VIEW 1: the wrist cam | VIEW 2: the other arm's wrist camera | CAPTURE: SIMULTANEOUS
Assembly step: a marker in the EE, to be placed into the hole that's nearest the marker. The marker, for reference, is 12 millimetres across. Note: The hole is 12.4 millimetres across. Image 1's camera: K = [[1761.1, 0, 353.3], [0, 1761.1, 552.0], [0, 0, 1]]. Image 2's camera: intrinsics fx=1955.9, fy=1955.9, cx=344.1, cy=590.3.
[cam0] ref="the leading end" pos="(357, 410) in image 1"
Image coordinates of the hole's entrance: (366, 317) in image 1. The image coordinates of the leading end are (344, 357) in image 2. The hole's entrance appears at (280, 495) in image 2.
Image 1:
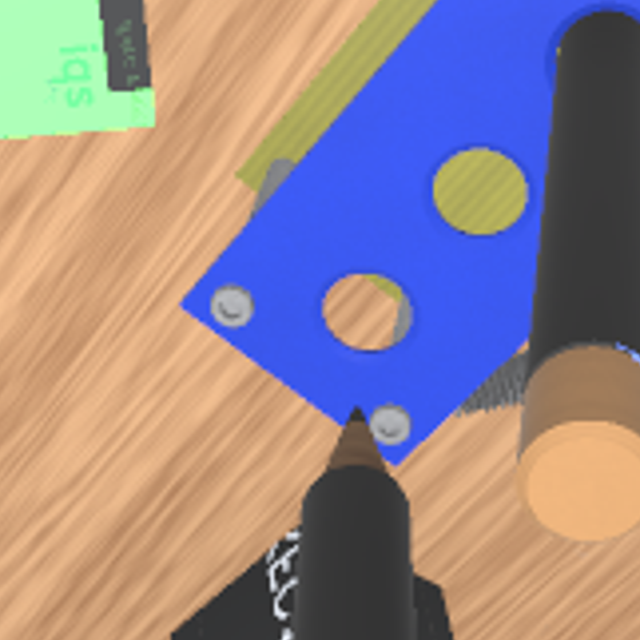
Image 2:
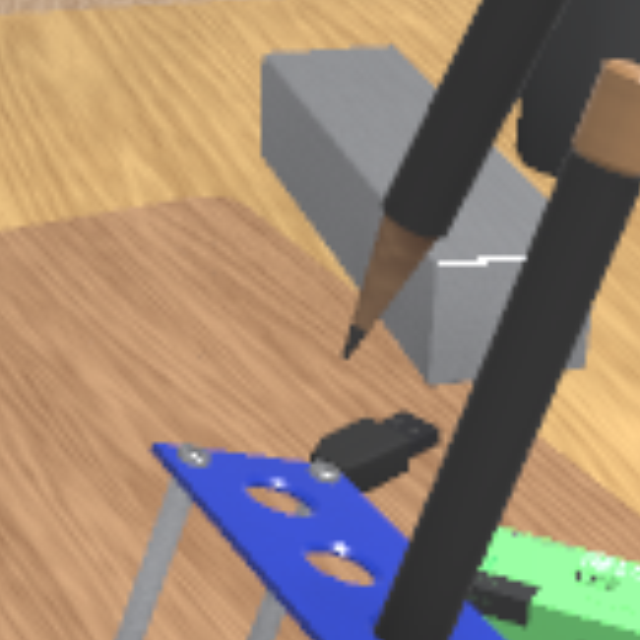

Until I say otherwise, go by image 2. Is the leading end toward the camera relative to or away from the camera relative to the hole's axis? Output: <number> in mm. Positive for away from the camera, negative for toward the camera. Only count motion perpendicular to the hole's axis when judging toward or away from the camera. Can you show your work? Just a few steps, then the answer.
Image 2: leading end at (344, 357), hole at (280, 495)
Image 1: leading end at (357, 410), hole at (366, 317)
Let g be the gap along the axis, d the offset away from image 2's camera, and s the offset to the right in image 2
s ≈ 2.0 mm
In image 2 it looks 25.8 mm out along the axis: 0.94 g + 0.35 d = 25.8
In image 1 it looks 1.8 mm across the axis (right is positive): -0.87 d - 0.49 s = 1.8
Solving: g = 28.6 mm, d = -3.2 mm
=> -3.2
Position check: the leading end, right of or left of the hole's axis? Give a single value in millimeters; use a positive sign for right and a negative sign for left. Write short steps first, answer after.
Leading end at (344, 357), hole at (280, 495)
Gap along the axis ≈ 28.8 mm
Pushed straight in, it lands at (289, 505)
Its miss has a component of 11.1 px right
Scale that way ≈ 5.66 px/mm
Offset = 11.1 / 5.66 = 2.0 mm
=> 2.0
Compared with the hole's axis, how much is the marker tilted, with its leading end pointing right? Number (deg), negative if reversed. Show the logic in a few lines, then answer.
Leading end at (344, 357)
50 mm back along its center line: (474, 98)
If it were straight, that would be at (450, 76)
The difference has a component of 30.0 px right
At about 6.3 px/mm, that's 30.0 / 6.3 = 4.8 mm
Its rear end leans asin(4.8 / 50) = 6° that way, so its leading end points left
=> -6
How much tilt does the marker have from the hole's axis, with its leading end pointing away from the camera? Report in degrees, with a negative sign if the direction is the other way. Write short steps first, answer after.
If it were straight, the marker would be seen about 74° from end-on
It's seen about 65° from end-on
Its rear end leans 74 - 65 = 9° toward the camera, so its leading end points away from the camera
=> 9
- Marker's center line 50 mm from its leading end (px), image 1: (353, 618)
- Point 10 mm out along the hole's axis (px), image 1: (356, 353)
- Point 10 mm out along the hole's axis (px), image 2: (299, 445)
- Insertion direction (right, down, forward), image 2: [-0.34, 0.86, 0.38]
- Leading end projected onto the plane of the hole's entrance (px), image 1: (384, 300)
